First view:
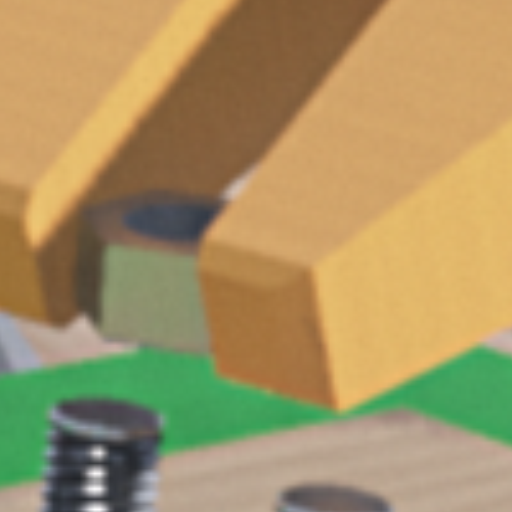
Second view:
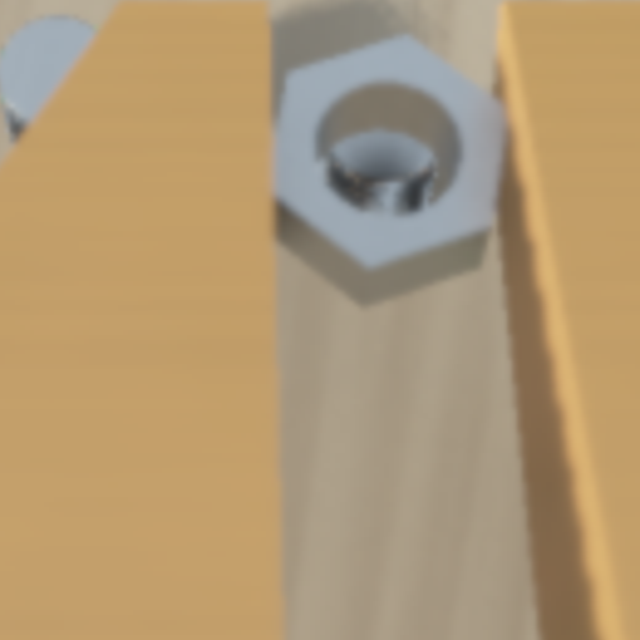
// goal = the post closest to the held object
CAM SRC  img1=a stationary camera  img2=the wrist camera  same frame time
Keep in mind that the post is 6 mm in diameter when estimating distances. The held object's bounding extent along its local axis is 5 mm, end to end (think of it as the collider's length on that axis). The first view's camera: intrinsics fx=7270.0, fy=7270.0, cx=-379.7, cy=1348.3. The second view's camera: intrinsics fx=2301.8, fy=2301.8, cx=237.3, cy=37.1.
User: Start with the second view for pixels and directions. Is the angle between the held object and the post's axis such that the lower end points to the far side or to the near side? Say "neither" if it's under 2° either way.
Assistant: near side

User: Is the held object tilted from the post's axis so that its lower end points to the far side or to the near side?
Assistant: near side

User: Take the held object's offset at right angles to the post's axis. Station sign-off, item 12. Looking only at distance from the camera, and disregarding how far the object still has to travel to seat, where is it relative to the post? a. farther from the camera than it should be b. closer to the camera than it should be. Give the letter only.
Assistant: b

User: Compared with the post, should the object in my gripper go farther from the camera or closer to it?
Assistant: It should go farther from the camera.
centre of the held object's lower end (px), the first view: [178, 321]
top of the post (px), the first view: [107, 413]
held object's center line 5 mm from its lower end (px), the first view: [185, 225]
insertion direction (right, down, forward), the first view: [-0.08, 0.91, 0.41]
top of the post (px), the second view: [381, 123]
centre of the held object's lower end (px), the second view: [381, 195]
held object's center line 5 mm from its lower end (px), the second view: [388, 148]
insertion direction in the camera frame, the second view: [0.00, 0.40, 0.92]
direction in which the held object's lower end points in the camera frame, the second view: [0.00, 0.46, 0.89]
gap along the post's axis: 4 mm
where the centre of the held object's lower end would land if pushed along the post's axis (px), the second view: [376, 224]
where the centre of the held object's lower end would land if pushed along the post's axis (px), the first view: [169, 396]

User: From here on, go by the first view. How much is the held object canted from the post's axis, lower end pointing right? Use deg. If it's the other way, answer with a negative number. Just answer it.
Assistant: 2.2
